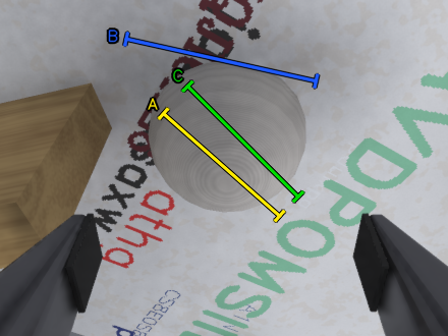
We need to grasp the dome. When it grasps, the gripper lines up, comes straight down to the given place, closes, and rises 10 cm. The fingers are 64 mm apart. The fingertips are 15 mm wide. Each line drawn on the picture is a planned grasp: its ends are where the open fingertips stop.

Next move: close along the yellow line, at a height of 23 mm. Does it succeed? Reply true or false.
false
